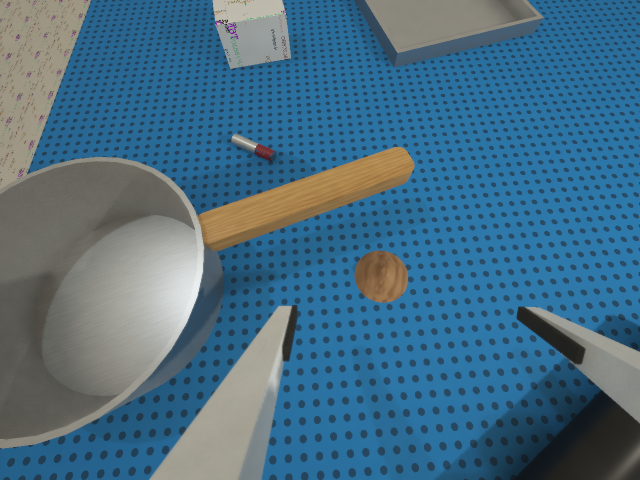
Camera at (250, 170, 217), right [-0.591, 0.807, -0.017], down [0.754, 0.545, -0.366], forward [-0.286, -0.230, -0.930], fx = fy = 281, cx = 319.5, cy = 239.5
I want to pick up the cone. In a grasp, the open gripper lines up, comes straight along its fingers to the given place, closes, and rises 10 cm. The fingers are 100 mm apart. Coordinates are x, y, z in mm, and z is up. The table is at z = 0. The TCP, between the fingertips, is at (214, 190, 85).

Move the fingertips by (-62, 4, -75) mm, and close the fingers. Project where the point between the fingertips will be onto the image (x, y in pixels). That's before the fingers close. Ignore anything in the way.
(425, 260)

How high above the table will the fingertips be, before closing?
10 mm

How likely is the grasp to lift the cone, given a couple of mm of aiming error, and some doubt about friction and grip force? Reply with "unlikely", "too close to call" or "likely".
unlikely
